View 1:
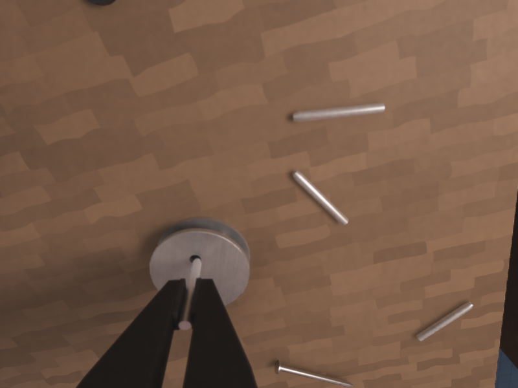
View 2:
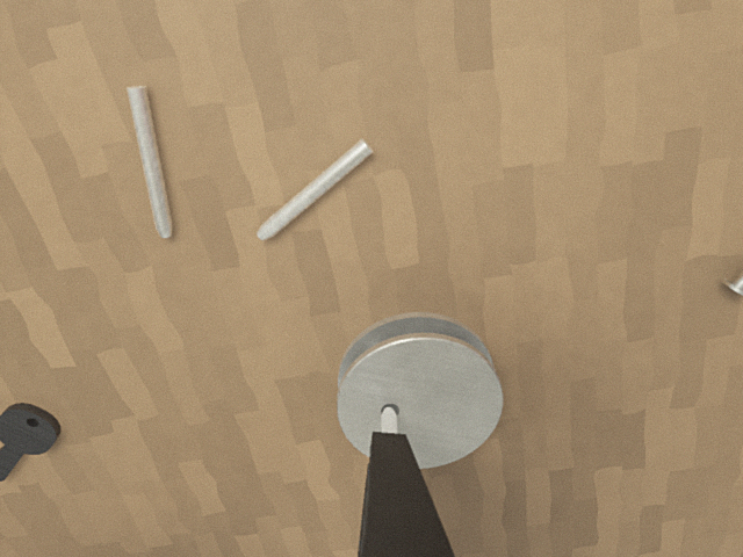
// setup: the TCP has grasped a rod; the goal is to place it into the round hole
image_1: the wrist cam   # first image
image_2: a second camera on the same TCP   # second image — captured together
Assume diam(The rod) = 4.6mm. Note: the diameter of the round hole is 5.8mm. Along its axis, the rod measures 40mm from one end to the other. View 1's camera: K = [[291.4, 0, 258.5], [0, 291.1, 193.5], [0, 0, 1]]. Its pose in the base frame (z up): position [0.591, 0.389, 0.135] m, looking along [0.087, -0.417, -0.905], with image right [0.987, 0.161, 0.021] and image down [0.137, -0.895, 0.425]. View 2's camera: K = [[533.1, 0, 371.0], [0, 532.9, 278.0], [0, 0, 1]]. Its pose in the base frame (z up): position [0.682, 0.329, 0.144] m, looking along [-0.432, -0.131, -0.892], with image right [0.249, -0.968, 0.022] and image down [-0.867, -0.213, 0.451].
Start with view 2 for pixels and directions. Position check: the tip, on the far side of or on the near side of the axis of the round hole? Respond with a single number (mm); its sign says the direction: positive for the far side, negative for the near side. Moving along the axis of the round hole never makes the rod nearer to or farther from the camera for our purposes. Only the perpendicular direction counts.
-1.6
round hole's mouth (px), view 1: [195, 259]
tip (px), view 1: [197, 260]
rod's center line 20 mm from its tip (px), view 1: [192, 288]
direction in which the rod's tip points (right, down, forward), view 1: [-0.08, -0.40, 0.91]
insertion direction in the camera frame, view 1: [-0.02, -0.43, 0.90]
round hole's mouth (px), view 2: [390, 410]
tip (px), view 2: [388, 411]
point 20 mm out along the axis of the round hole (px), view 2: [394, 459]
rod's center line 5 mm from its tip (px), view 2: [389, 421]
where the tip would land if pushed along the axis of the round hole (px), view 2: [388, 407]
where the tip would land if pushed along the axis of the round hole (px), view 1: [197, 258]
